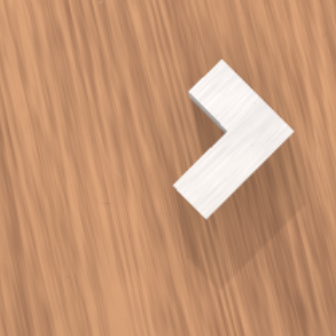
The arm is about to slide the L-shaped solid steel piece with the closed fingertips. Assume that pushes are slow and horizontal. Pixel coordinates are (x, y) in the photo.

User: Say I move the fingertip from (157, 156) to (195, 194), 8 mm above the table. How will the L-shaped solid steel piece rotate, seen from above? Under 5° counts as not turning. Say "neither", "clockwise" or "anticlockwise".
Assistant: anticlockwise
